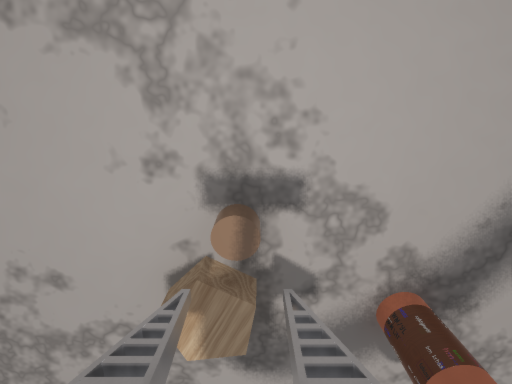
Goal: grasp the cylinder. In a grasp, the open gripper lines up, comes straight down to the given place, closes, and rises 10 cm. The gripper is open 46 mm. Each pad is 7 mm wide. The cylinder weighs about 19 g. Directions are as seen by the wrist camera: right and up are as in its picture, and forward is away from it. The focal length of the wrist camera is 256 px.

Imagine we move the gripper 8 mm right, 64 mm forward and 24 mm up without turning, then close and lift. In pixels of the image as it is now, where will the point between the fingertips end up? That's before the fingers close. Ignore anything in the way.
[254, 228]

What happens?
A finger hits the cylinder on the way in.

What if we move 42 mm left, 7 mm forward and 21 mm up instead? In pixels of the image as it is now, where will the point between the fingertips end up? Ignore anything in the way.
[158, 248]

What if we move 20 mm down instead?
[237, 334]

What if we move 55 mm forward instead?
[242, 263]

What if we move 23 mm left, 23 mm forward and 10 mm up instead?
[200, 261]
